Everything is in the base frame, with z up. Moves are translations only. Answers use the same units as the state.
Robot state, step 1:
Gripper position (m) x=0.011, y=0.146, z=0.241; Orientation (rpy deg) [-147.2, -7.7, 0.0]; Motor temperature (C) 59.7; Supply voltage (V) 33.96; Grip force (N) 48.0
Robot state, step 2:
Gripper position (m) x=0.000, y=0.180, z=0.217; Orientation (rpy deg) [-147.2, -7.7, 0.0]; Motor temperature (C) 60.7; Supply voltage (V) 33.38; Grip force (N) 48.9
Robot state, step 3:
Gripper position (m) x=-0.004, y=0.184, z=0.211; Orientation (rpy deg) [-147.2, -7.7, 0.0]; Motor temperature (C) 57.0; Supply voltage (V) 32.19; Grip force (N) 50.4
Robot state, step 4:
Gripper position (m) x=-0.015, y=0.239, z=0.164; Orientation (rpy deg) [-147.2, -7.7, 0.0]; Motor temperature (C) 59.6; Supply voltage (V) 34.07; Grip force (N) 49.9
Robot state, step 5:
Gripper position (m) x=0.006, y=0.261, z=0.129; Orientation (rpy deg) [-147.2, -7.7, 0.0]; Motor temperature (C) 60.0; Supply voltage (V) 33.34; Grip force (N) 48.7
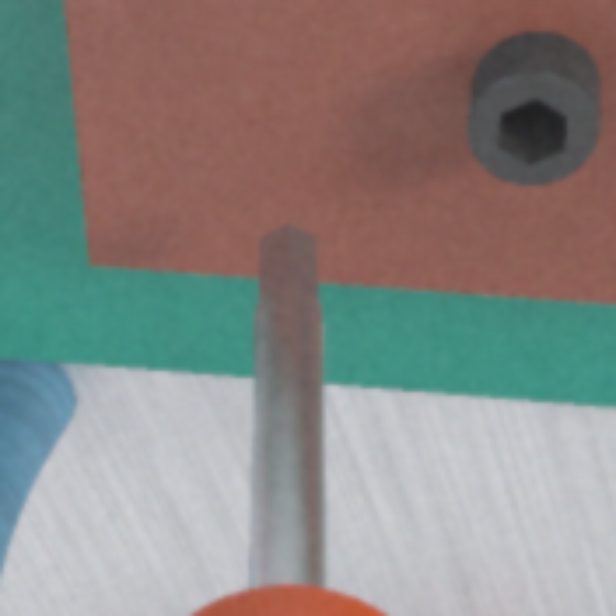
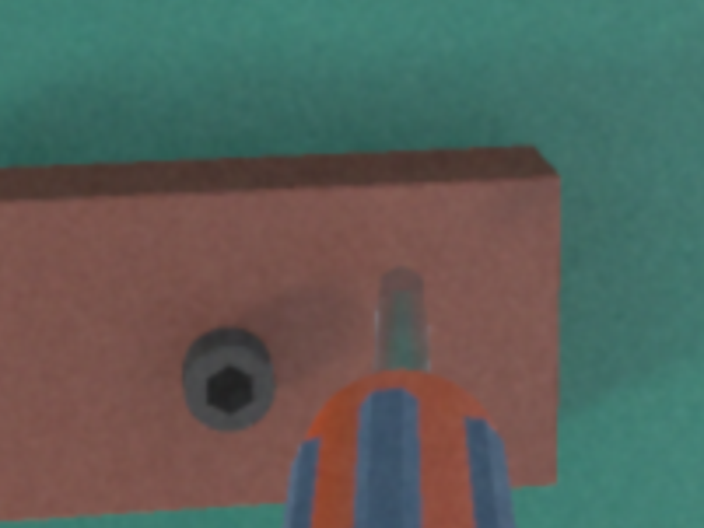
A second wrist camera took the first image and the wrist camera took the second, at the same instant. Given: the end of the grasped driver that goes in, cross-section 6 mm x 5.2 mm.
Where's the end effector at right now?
x=0.006, y=0.261, z=0.129
